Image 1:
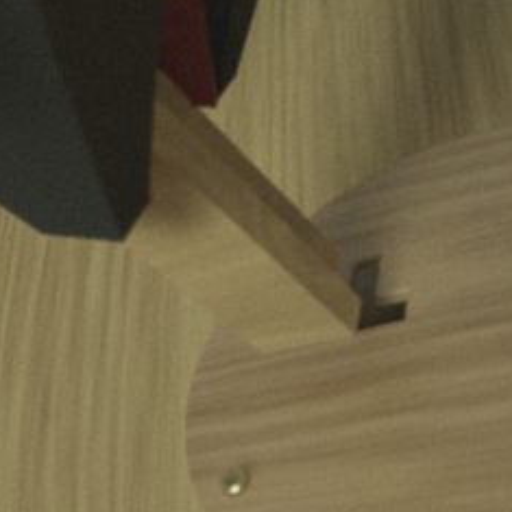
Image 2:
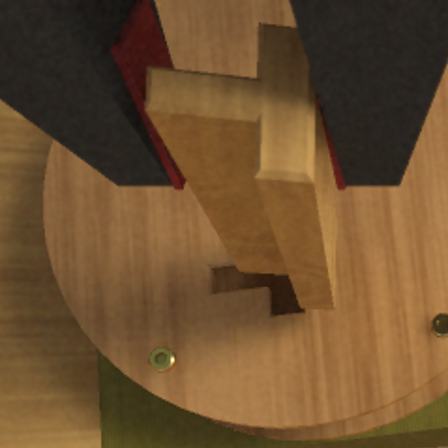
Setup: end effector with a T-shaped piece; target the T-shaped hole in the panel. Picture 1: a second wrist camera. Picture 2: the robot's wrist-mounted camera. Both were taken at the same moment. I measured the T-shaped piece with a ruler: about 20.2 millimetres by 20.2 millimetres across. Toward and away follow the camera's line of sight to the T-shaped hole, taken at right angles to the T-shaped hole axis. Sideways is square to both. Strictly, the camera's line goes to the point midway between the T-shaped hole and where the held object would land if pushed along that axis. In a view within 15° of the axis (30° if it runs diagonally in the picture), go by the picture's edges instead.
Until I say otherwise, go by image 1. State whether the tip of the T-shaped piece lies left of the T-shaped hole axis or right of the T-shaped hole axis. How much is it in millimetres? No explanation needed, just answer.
left, 7.2 mm
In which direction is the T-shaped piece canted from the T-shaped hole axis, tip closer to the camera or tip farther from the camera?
farther
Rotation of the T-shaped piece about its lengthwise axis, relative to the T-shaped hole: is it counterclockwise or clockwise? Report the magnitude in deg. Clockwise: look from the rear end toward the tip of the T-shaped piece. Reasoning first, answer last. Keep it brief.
Across its tip, its midline runs from [311, 343] to [328, 261]
Matched to the T-shaped hole, that would run from [316, 342] to [323, 262]
So it's rolled about 7° clockwise
=> clockwise, 7°
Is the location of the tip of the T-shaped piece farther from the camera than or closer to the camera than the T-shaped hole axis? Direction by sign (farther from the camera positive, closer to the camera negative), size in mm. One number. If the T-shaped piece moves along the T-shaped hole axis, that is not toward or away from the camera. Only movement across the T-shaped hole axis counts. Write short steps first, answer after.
Image 1: tip at [320, 300], T-shaped hole at [360, 292]
Image 2: tip at [288, 263], T-shaped hole at [254, 274]
Let g be the gap along the axis, d the offset away from image 1's camera, and s the offset to the right in image 1
s ≈ -7.2 mm
In image 1 it looks 2.5 mm out along the axis: 0.81 g + 0.58 d + 0.02 s = 2.5
In image 2 it looks 7.2 mm across the axis (right is positive): -1.0 d + 0.09 s = 7.2
Solving: g = 8.9 mm, d = -7.8 mm
=> -7.8
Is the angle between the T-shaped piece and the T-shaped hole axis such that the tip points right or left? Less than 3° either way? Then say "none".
right
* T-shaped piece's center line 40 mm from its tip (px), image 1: [173, 165]
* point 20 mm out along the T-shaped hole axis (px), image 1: [314, 217]
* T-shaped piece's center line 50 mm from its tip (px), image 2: [251, 154]
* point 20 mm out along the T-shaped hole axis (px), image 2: [221, 235]
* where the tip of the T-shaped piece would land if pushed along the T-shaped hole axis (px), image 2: [299, 279]
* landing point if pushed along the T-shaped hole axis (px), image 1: [341, 332]
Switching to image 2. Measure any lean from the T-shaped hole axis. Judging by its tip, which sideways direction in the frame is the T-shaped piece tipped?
Left
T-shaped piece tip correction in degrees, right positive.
10
